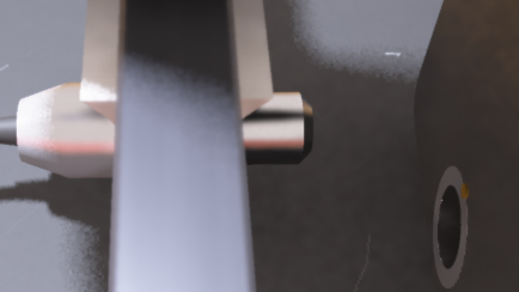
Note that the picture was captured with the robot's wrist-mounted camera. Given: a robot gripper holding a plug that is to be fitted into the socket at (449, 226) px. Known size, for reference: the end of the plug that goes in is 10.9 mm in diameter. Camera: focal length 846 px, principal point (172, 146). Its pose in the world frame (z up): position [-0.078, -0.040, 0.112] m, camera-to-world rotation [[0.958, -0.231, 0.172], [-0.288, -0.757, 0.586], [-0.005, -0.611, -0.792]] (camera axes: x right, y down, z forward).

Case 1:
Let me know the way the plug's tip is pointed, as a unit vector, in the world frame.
[0.96, -0.28, -0.01]

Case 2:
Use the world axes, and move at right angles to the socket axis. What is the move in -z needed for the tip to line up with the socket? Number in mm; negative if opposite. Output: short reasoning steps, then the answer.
Move down in the image ≈ 12.8 mm, along [-0.29, -0.75, -0.59]
Move away from the camera ≈ -10.6 mm, along [0.22, 0.55, -0.80]
z: 12.8 × -0.59 + -10.6 × -0.8 = 0.9 mm
Answer: -0.9

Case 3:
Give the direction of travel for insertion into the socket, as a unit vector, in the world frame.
[0.93, -0.36, 0.00]

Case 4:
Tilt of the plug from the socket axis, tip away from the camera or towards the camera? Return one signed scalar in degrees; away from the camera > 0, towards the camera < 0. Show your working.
If it were straight, the plug would be seen about 84° from end-on
It's seen about 80° from end-on
Its tail end leans 84 - 80 = 4° towards the camera, so its tip points away from the camera
Answer: 4

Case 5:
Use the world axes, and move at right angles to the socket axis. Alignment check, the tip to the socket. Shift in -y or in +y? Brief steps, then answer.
Move down in the image ≈ 12.8 mm, along [-0.29, -0.75, -0.59]
Move away from the camera ≈ -10.6 mm, along [0.22, 0.55, -0.80]
y: 12.8 × -0.75 + -10.6 × 0.55 = -15.4 mm
Answer: -y

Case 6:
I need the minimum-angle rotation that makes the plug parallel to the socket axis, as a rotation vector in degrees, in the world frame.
[0, 0, -5]

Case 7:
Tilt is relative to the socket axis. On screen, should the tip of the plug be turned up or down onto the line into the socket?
down

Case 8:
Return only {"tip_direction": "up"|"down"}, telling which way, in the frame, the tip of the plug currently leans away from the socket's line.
{"tip_direction": "up"}

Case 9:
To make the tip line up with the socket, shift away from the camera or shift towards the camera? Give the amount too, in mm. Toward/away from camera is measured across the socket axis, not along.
10.6 mm towards

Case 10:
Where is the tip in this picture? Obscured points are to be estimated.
(309, 127)

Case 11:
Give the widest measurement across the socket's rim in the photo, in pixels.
84

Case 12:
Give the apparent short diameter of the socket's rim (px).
23

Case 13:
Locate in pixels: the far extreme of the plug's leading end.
(304, 129)

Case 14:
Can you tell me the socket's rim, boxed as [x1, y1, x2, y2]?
[438, 185, 461, 268]

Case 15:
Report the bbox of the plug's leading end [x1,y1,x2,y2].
[304, 102, 313, 153]

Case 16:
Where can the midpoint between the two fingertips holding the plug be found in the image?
(172, 157)

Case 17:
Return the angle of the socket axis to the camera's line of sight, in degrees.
75

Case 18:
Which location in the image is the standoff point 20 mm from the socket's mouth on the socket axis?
(301, 217)

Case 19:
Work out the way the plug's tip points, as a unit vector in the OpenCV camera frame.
[1.00, -0.01, 0.01]

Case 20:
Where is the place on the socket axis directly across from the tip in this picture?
(312, 218)

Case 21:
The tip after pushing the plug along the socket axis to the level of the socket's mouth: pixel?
(434, 135)

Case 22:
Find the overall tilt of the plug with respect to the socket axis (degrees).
5
